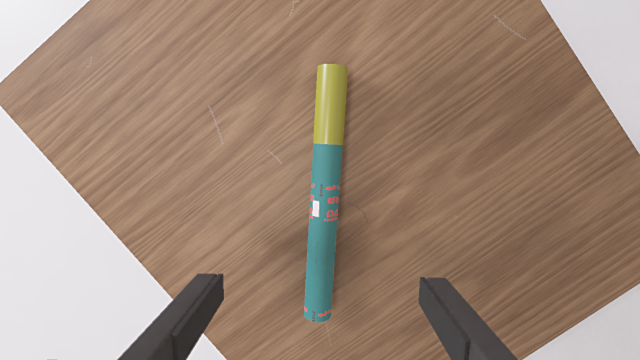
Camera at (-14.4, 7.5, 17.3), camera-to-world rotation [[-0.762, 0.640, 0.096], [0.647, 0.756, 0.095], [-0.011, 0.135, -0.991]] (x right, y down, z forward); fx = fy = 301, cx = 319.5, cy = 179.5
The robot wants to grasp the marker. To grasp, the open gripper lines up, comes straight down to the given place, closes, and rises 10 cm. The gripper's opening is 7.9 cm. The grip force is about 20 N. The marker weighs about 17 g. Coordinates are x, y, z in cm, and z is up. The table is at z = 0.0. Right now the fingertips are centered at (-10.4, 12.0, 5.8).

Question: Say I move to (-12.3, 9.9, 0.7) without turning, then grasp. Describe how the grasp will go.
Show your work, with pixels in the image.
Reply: Open fingertips: (253, 194) and (394, 197)
Their height above the table: 0.7 cm
Way in: clear.
The fingers overlap it by 0.9 cm from their tips.
Width at the pads: 1.5 cm
Once gripped, the pads press on it head-on.
Weight: about 17 g
Center of mass: (324, 197), 0.1 cm horizontally from the middle of where it's gripped
The pads can hold that.
Answer: It's held firmly, and lifts cleanly.
